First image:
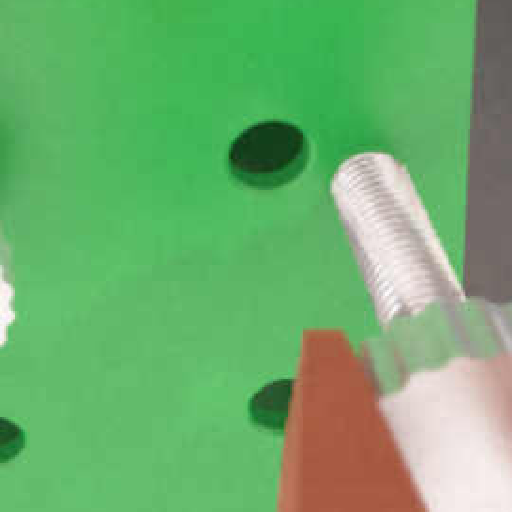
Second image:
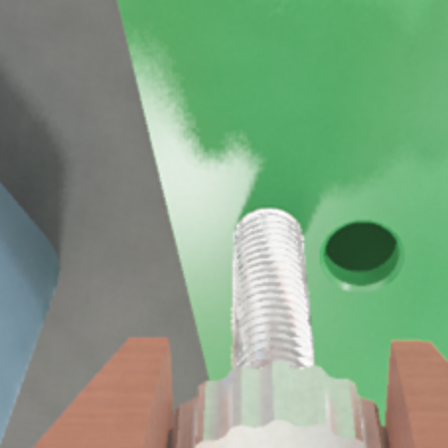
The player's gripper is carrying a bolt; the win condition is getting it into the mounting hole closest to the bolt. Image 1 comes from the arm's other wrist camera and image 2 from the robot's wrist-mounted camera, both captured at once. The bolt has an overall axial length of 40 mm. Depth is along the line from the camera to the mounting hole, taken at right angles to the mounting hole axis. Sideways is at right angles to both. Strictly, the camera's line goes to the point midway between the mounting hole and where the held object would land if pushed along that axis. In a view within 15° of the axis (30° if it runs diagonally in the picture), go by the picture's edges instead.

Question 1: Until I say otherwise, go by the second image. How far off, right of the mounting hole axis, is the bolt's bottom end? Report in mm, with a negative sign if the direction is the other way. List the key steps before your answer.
Tip at [268, 236], mounting hole at [361, 256]
Gap along the axis ≈ 0.4 mm
Pushed straight in, it lands at [268, 234]
Its miss has a component of 92.7 px left
Scale that way ≈ 8.74 px/mm
Offset = 92.7 / 8.74 = 10.6 mm
Final answer: -10.6
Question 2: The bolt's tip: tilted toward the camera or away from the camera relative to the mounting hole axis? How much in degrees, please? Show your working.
If it were straight, the bolt would be seen about 30° from end-on
It's seen about 33° from end-on
Its tail end leans 33 - 30 = 3° away from the camera, so its tip points toward the camera
Final answer: toward, 3°
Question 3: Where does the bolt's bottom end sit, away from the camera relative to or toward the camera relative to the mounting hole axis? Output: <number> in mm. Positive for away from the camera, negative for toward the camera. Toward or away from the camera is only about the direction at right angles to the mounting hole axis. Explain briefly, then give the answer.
The second image: tip at [268, 236], mounting hole at [361, 256]
The first image: tip at [368, 182], mounting hole at [270, 158]
Let g be the gap along the axis, d the offset away from the second image's camera, and s the offset to the right in the second image
s ≈ -10.6 mm
In the second image it looks -3.5 mm out along the axis: 0.52 g + 0.85 d + 0.07 s = -3.5
In the first image it looks 5.6 mm out along the axis: 0.57 g - 0.79 d - 0.25 s = 5.6
Solving: g = 0.4 mm, d = -3.5 mm
Final answer: -3.5
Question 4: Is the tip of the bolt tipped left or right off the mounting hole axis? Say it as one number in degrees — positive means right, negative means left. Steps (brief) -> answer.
Tip at [268, 236]
30 mm back along its center line: [275, 419]
If it were straight, that would be at [262, 407]
The difference has a component of 12.0 px right
At about 11.26 px/mm, that's 12.0 / 11.26 = 1.1 mm
Its tail end leans asin(1.1 / 30) = 2° that way, so its tip points left
Final answer: -2
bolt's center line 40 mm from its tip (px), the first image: [477, 445]
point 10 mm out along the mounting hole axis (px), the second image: [367, 305]
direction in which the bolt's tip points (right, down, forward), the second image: [-0.02, -0.52, 0.86]
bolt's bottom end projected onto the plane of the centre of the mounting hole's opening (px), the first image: [367, 180]
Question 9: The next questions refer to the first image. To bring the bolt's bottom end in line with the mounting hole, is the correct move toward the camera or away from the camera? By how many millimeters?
toward, 7.1 mm
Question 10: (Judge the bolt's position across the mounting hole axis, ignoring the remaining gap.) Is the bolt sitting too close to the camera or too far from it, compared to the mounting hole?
Too far
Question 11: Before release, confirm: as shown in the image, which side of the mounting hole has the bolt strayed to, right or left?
Right
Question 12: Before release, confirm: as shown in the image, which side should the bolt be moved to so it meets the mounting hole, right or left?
Left
